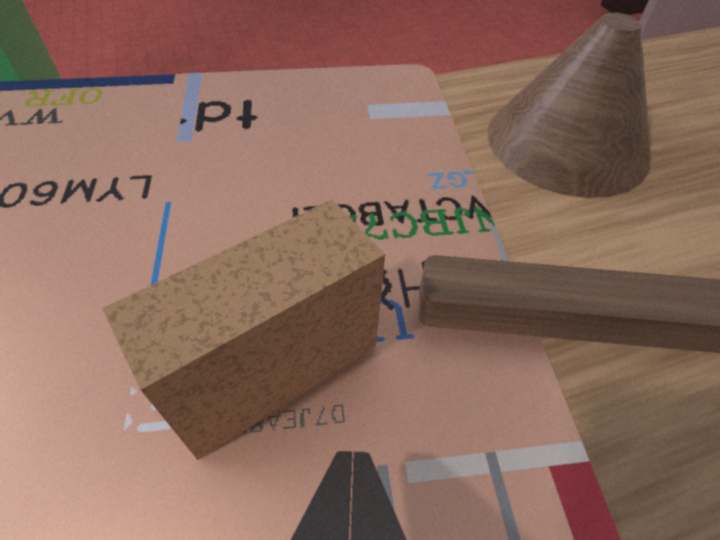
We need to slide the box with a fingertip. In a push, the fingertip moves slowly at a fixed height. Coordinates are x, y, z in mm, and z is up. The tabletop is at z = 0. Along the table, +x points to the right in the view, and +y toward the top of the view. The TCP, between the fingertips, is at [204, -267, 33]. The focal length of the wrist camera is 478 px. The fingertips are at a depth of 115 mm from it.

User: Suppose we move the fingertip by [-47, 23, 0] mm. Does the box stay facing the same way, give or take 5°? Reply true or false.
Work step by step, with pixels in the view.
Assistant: The push goes from [352, 458] to [178, 368].
In the view, it goes mostly left.
The center of mass is at [264, 330]. Projected to the push's height, it's at [261, 318].
The push's line passes below the center of mass.
Pushing left, below the center of mass, turns it clockwise.
Answer: false
